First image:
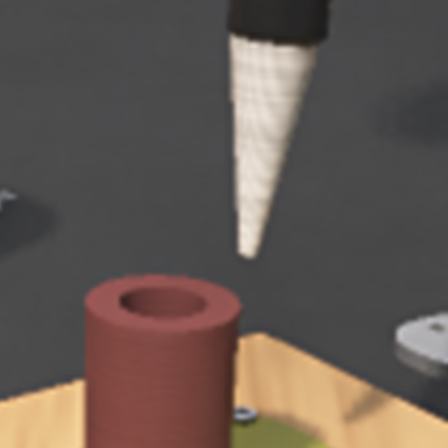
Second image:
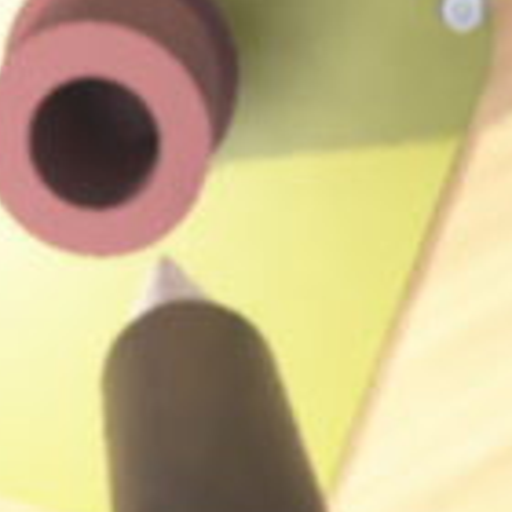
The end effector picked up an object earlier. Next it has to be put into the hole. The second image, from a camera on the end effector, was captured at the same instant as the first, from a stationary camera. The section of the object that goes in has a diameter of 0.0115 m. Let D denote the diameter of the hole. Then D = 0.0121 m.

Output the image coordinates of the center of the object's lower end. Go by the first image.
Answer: [248, 253]
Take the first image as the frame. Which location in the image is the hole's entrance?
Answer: [163, 302]
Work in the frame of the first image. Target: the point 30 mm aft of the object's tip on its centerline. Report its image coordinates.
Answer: [276, 26]
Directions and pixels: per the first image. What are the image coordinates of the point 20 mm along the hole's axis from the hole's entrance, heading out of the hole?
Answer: [169, 159]
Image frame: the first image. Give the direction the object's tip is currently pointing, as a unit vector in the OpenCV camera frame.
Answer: [-0.11, 0.91, 0.39]
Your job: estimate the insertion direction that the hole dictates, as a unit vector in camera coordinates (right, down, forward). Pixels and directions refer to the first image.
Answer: [-0.05, 0.87, 0.48]
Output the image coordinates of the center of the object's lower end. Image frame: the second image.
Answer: [164, 267]
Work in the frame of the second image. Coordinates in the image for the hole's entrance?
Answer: [94, 144]
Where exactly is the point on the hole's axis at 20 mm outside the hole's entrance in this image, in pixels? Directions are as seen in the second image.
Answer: [71, 202]
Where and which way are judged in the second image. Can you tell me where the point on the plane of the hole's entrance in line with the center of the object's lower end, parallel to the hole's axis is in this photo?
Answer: [168, 243]
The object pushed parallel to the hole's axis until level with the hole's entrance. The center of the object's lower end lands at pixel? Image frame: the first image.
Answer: [244, 304]
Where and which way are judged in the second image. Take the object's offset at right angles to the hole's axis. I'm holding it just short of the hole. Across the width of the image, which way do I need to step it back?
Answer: To the left.
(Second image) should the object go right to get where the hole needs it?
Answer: no
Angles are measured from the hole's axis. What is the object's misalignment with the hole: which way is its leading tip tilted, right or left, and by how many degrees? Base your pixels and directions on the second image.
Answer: Left, 7 degrees
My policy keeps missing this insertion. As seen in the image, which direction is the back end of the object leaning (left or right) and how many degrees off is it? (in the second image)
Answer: Right, 7 degrees
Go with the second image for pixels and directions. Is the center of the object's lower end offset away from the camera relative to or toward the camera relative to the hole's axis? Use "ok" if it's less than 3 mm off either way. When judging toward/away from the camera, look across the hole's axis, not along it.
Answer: away
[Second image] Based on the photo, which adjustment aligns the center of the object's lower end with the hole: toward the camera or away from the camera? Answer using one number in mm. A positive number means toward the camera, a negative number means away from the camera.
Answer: +6.7
